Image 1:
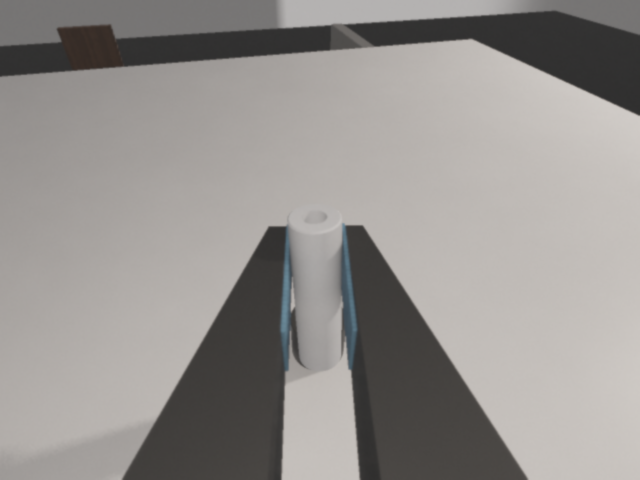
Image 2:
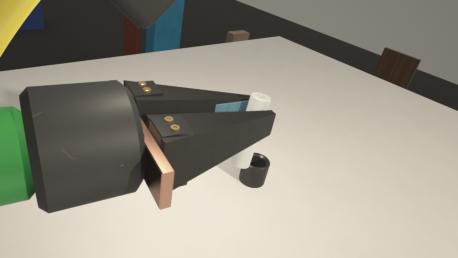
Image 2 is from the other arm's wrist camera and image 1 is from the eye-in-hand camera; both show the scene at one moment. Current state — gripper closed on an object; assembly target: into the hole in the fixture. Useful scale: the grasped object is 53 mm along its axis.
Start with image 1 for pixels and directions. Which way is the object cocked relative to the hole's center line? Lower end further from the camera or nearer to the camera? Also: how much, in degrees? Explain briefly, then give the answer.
If it were straight, the object would be seen about 33° from end-on
It's seen about 38° from end-on
Its tail end leans 38 - 33 = 5° further from the camera, so its lower end points nearer to the camera
=> 5° nearer
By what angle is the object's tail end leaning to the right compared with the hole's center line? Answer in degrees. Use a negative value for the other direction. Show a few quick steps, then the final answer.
Lower end at (320,353)
50 mm back along its center line: (314,226)
If it were straight, that would be at (321,237)
The difference has a component of 7.2 px to the left
At about 4.03 px/mm, that's 7.2 / 4.03 = 1.8 mm
Its tail end leans asin(1.8 / 50) = 2° that way, so its lower end points to the right
=> -2
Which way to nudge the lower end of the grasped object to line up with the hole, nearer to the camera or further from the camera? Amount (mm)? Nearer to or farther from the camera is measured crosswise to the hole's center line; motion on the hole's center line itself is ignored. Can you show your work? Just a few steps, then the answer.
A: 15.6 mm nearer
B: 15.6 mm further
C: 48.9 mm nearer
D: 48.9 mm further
Image 1: lower end at (320,353), hole at (318,317)
Image 2: lower end at (240,163), hole at (257,160)
Let g be the gap along the axis, d the offset away from image 1's camera, and s the offset to the right in image 1
s ≈ 0.8 mm
In image 1 it looks -11.6 mm out along the axis: 0.61 g + 0.79 d = -11.6
In image 2 it looks -11.0 mm across the axis (right is positive): 0.74 d + 0.67 s = -11.0
Solving: g = 1.2 mm, d = -15.6 mm
=> B
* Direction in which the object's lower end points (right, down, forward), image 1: [0.03, 0.81, 0.59]
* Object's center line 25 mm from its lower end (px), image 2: (249,133)
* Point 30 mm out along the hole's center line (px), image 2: (266,126)
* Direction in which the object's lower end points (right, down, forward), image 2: [-0.24, 0.86, 0.44]
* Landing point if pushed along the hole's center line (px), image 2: (239,164)
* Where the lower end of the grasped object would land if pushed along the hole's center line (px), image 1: (320,355)
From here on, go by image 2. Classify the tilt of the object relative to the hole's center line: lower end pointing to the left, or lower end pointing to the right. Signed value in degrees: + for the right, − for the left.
-2
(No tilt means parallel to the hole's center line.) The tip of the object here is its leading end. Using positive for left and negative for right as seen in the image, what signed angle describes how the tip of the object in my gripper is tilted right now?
2°
